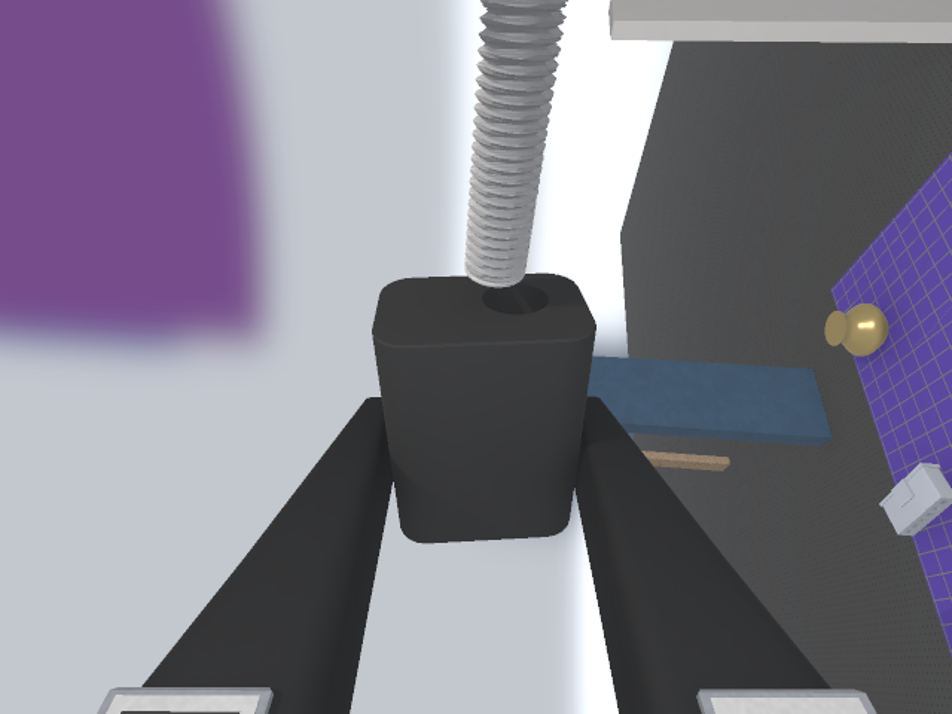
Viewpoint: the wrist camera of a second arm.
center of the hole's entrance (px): [515, 298]
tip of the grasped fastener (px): [494, 271]
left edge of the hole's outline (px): [482, 297]
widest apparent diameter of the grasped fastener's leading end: 60 px
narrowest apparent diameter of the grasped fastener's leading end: 33 px
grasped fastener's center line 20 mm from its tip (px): [508, 142]
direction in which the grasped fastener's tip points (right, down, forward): [-0.07, 0.74, 0.67]
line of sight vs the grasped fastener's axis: 57°
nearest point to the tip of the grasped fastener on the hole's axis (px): [516, 272]
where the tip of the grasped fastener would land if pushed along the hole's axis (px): [494, 296]
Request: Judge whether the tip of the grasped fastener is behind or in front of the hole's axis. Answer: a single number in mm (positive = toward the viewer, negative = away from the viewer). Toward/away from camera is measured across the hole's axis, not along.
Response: -0.4
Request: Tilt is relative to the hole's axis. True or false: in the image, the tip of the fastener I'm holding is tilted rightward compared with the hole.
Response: False
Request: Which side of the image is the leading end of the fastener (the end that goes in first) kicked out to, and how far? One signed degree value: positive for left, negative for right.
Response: 5°
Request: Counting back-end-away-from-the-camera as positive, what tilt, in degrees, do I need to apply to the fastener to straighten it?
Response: 8 degrees
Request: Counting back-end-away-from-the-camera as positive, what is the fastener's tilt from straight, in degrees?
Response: -8 degrees
